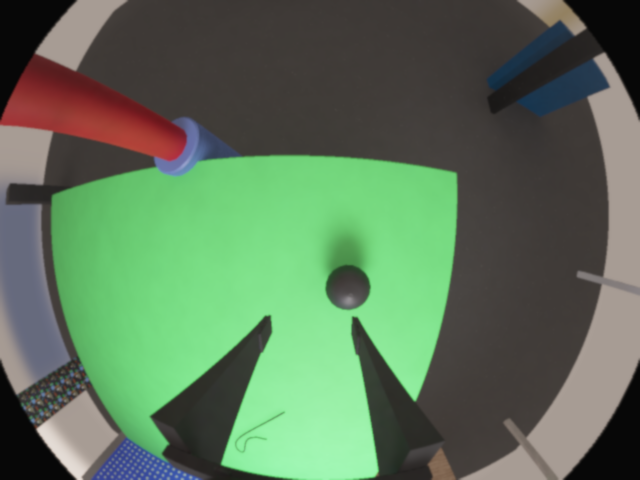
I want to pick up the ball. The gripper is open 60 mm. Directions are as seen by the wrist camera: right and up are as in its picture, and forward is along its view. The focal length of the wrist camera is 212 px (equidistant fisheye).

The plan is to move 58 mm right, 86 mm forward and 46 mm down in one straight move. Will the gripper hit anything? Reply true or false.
false

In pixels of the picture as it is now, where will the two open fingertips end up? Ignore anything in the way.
[337, 331] and [386, 329]

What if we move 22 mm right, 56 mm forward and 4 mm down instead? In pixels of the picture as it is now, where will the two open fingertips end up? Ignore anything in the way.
[305, 306] and [364, 306]

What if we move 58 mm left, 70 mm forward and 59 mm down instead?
[240, 342] and [289, 347]

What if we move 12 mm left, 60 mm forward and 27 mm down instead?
[274, 325] and [330, 326]

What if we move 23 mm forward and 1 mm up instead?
[277, 312] and [347, 313]

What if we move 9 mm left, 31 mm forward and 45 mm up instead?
[268, 261] and [337, 261]

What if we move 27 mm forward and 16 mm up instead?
[277, 295] and [347, 296]

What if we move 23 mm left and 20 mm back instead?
[235, 331] and [320, 337]

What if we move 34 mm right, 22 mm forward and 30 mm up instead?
[317, 281] and [388, 280]
